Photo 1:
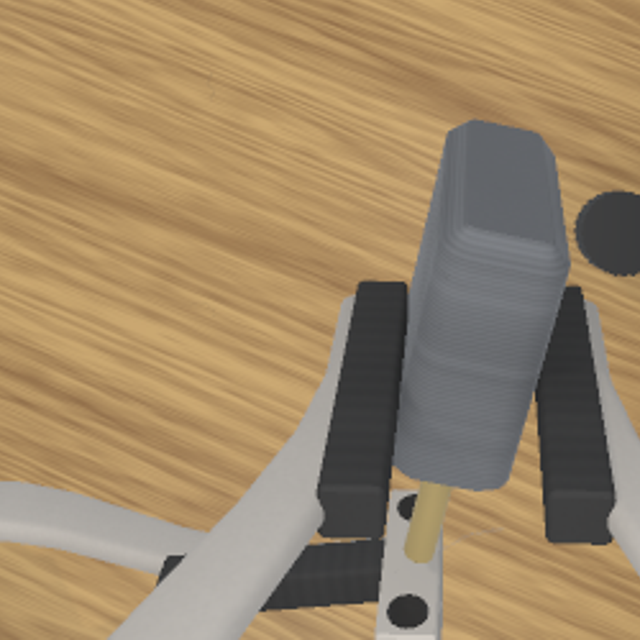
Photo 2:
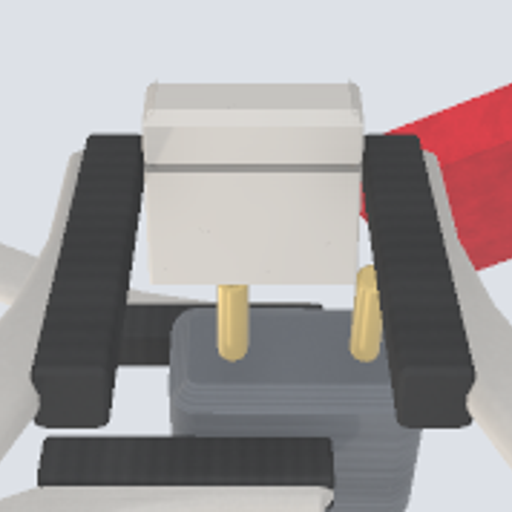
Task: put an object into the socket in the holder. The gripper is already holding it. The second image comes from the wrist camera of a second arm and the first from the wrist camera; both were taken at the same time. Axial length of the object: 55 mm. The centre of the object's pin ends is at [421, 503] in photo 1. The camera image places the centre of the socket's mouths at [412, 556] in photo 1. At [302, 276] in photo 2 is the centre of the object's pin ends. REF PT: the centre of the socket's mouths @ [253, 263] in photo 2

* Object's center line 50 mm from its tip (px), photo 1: [498, 209]
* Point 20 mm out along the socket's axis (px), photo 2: [253, 371]
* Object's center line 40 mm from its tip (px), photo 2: [293, 426]
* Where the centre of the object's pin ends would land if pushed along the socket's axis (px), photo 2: [303, 257]
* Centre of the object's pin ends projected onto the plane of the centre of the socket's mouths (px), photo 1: [421, 521]

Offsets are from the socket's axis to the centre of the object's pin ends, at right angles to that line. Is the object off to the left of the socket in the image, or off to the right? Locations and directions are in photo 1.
It's off to the right.

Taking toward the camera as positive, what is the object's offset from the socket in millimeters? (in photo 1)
-6.7 mm

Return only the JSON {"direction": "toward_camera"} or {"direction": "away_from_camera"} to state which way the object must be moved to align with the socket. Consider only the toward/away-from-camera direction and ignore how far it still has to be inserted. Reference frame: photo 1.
{"direction": "toward_camera"}

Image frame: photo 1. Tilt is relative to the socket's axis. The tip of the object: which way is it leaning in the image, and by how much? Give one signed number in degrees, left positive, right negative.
12°

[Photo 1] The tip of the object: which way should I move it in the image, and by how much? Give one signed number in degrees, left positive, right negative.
-12°

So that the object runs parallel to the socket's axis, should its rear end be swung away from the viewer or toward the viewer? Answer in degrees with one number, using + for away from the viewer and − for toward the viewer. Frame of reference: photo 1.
1

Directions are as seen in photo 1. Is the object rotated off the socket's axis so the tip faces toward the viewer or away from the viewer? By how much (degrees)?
Away, 1°
